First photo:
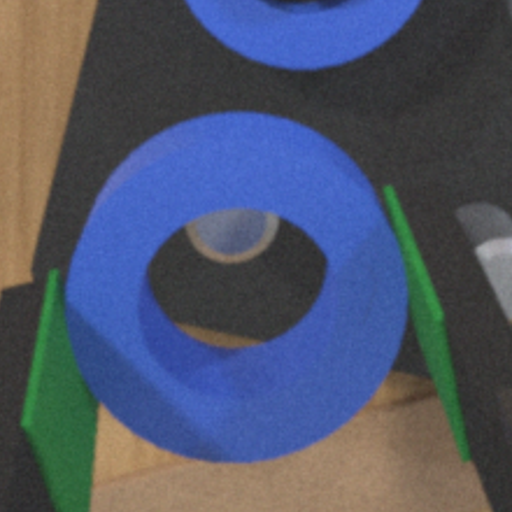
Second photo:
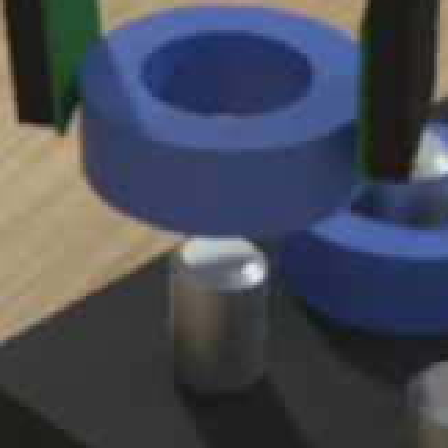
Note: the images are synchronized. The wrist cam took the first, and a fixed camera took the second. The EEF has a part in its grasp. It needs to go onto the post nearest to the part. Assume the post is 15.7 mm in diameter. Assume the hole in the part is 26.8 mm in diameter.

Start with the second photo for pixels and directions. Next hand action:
It's lined up and straight, so push it straight on.
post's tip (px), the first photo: (231,220)
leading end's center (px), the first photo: (237,262)
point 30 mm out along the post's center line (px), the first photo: (231,288)
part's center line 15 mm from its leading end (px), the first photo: (238,302)
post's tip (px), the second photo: (218,253)
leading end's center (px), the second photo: (224,159)
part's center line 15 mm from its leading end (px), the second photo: (226,77)
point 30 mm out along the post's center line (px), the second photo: (222,93)
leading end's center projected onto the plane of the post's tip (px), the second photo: (222,256)
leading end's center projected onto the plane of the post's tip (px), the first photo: (237,223)
